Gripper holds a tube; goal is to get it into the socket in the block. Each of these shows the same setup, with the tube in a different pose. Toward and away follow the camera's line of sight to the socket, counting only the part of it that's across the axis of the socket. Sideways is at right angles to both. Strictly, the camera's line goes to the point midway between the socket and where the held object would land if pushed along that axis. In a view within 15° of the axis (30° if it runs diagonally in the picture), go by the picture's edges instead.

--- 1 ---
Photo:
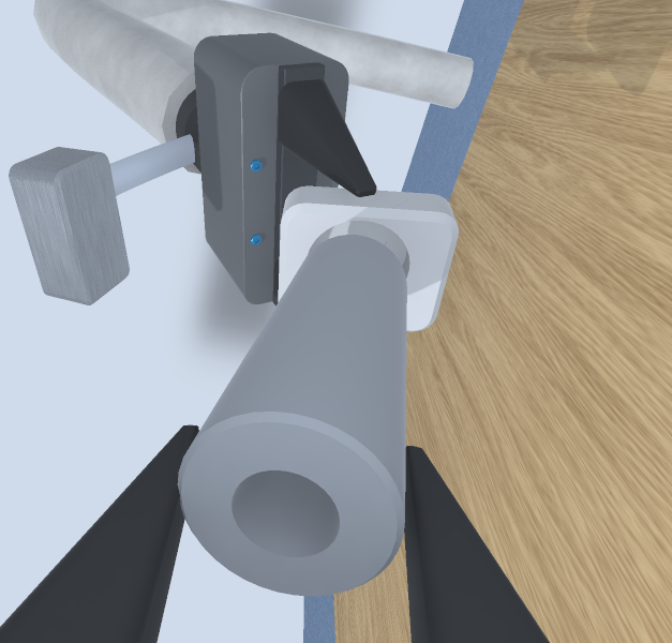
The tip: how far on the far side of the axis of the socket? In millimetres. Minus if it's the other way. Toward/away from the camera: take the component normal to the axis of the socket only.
-1

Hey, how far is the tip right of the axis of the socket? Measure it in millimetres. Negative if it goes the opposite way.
-2

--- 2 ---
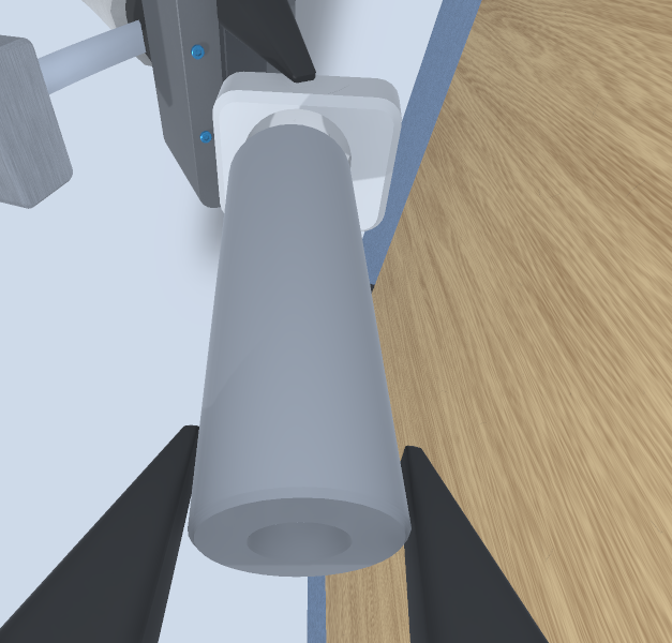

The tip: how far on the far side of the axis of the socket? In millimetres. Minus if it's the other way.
-7

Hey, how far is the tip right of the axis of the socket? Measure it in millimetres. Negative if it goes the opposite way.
-1

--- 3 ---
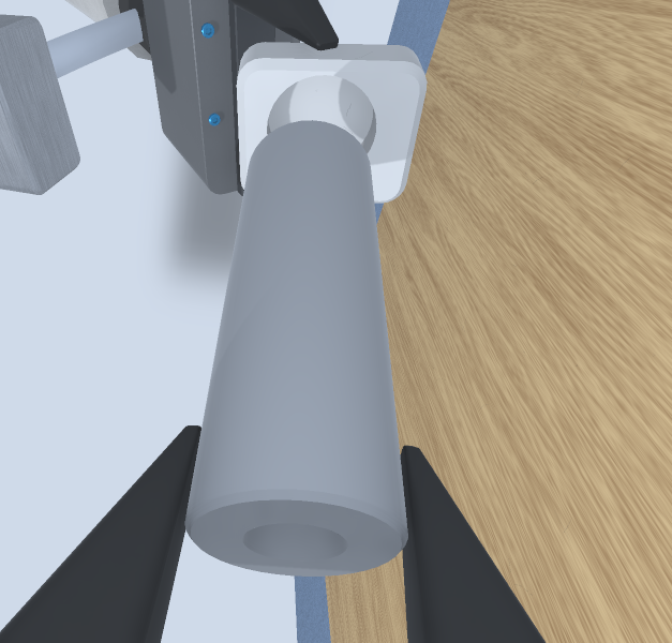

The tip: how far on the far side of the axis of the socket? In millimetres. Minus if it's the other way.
-1

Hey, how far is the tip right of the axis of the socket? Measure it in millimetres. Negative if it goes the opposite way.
-4

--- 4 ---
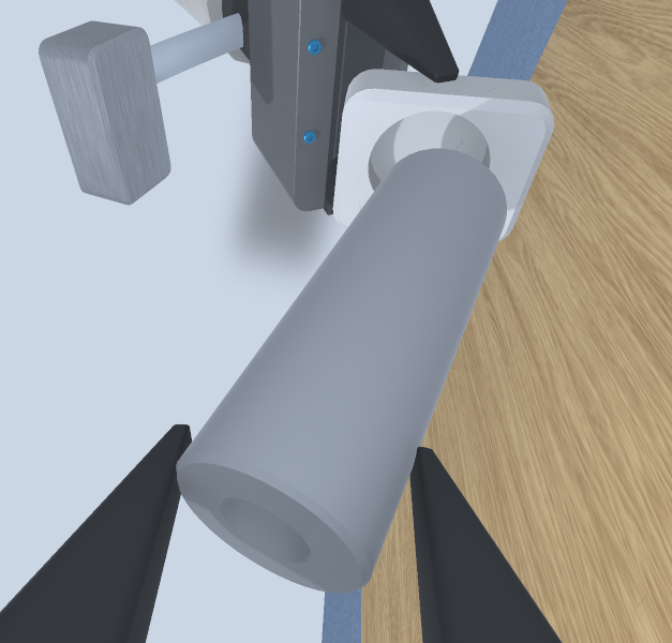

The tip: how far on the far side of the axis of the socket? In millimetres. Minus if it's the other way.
2

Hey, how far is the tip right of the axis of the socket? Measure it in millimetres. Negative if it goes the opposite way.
3

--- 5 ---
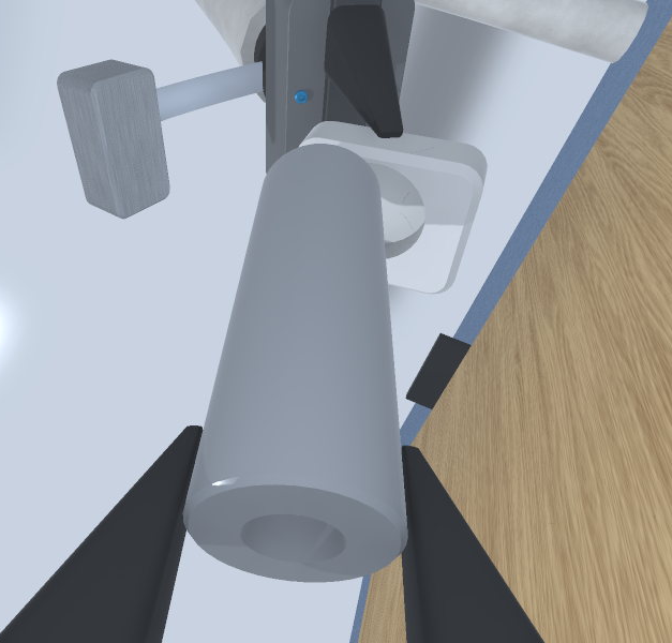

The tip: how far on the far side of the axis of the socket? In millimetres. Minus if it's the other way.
-7

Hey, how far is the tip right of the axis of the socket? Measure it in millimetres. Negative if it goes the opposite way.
-15

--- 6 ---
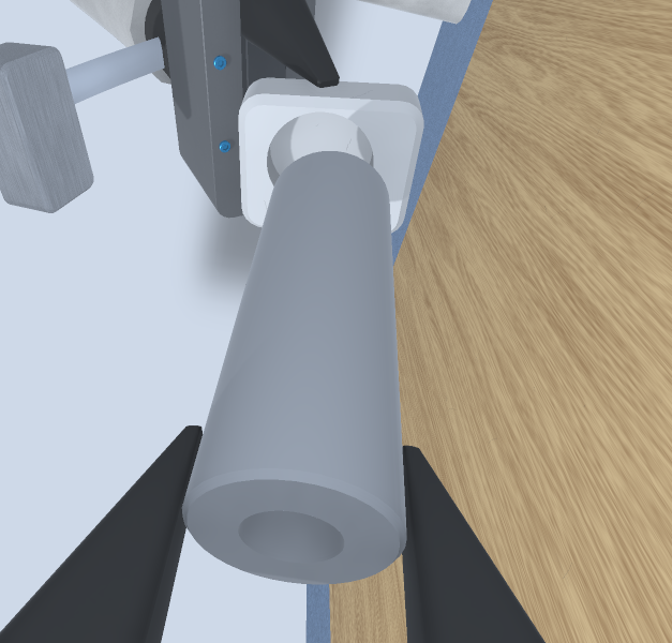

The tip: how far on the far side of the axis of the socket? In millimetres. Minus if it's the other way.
0

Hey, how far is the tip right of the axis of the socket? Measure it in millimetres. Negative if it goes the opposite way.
4
